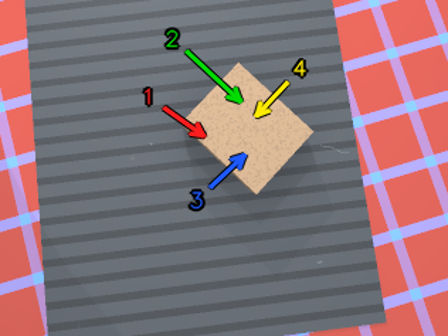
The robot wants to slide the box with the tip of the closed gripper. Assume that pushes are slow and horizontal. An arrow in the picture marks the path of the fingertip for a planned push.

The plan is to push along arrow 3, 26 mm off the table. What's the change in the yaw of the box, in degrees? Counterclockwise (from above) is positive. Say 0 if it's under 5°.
13
